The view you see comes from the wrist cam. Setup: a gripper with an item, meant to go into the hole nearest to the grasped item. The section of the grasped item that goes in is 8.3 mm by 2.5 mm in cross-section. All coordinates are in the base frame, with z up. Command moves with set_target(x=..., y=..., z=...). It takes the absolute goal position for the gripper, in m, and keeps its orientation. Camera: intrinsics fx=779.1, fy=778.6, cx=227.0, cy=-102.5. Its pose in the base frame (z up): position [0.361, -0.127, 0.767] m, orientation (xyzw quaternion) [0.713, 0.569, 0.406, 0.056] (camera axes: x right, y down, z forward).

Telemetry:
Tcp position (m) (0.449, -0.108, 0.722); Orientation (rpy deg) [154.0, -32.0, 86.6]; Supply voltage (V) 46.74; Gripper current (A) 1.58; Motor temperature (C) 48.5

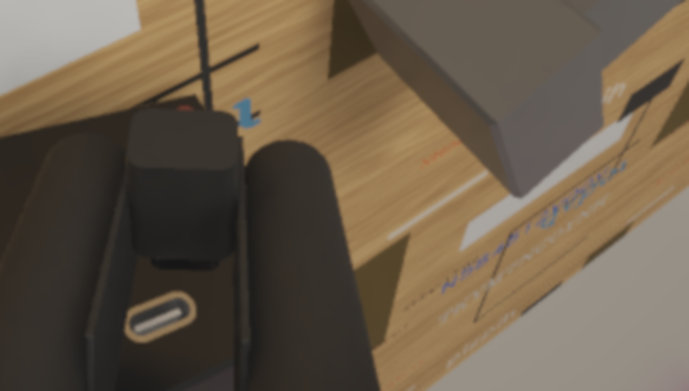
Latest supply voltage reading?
46.74 V
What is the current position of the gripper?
(0.449, -0.108, 0.722)
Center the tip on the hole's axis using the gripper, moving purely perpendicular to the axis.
set_target(x=0.449, y=-0.108, z=0.722)
